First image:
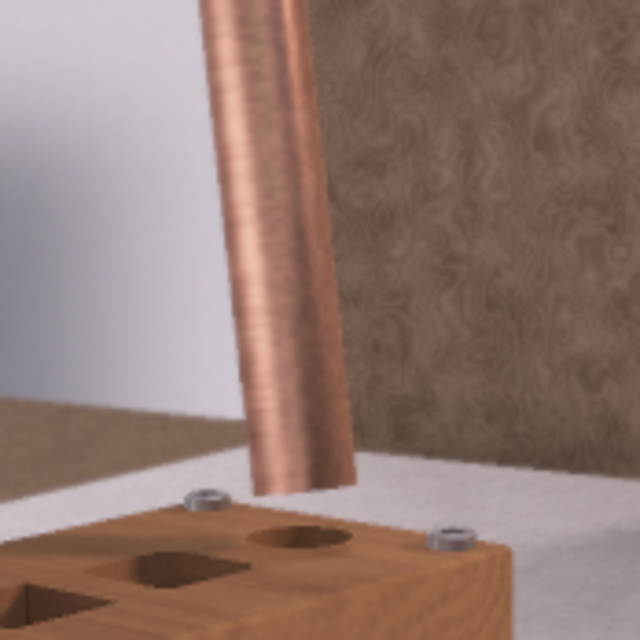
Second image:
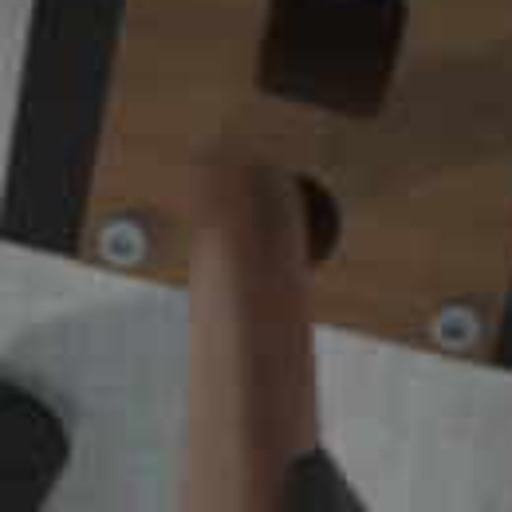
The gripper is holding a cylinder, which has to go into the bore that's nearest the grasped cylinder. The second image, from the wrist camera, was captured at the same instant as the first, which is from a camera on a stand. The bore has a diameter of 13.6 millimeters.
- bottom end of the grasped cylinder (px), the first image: [305, 489]
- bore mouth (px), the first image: [299, 537]
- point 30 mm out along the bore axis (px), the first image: [295, 301]
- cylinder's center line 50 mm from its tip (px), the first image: [260, 83]
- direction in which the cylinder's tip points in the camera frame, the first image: [0.10, 0.99, 0.09]
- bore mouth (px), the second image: [286, 223]
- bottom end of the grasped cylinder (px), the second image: [248, 207]
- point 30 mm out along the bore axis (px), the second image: [253, 329]
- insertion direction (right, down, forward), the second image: [0.10, -0.43, 0.90]
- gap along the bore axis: 0.0073 m
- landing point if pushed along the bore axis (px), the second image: [256, 185]
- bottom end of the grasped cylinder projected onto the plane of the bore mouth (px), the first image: [306, 546]
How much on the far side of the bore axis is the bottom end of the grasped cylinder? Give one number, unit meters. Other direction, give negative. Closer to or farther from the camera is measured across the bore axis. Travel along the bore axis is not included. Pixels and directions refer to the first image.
-0.0059
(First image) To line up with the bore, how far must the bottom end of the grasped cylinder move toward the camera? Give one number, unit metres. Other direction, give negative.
-0.0059
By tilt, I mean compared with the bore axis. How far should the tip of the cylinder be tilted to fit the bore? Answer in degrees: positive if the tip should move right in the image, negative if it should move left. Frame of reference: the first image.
-5°
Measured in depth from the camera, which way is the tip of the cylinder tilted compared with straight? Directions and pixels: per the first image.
Toward the camera
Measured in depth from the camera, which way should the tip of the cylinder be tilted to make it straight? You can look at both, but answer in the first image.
Away from the camera
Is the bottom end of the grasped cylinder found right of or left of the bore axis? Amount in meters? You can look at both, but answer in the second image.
left, 0.0049 m
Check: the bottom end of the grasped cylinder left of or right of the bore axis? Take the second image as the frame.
left
